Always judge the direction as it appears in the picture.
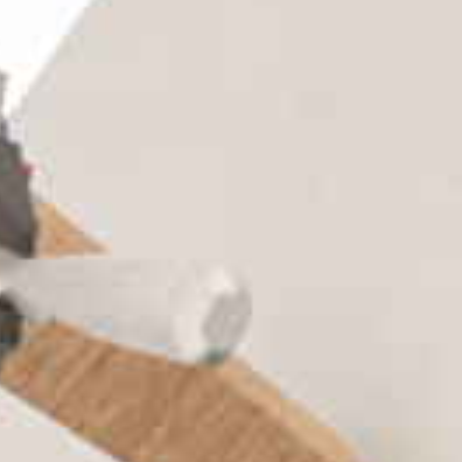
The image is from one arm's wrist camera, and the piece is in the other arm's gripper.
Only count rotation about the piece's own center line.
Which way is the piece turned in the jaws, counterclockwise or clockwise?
clockwise

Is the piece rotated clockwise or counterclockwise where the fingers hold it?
clockwise
